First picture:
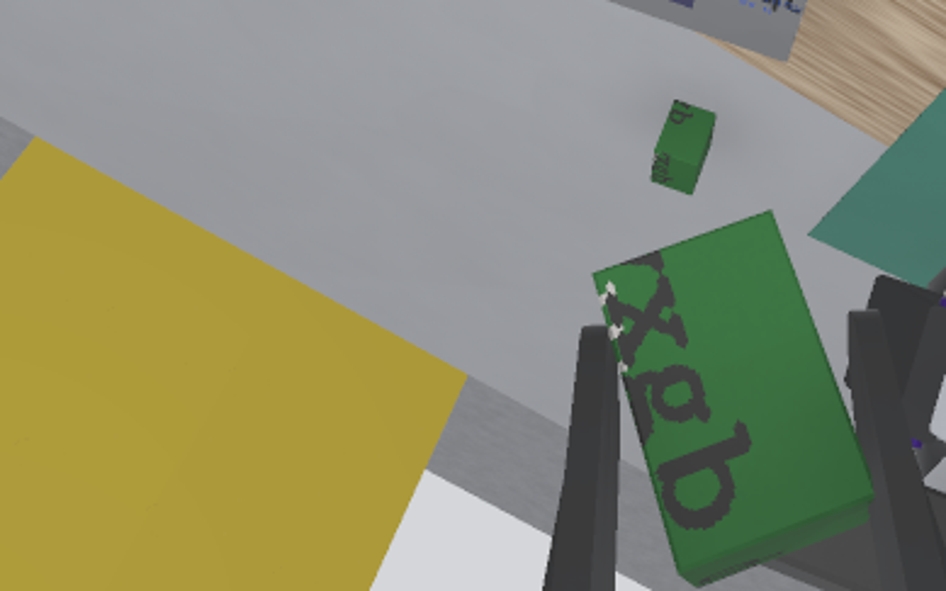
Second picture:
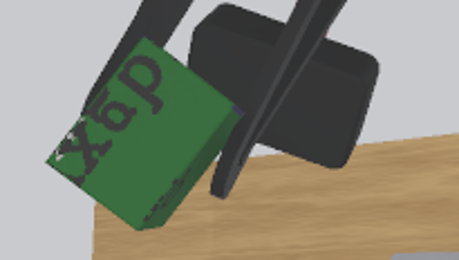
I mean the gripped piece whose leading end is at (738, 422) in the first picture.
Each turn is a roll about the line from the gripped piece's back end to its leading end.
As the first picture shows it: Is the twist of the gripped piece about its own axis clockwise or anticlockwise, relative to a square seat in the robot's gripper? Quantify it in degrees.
16° anticlockwise
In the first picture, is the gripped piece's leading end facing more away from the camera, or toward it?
away
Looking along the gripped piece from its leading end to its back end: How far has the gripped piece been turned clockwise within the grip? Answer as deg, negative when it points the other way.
16
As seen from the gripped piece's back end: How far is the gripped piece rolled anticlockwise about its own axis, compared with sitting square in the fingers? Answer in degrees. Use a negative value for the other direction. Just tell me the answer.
16
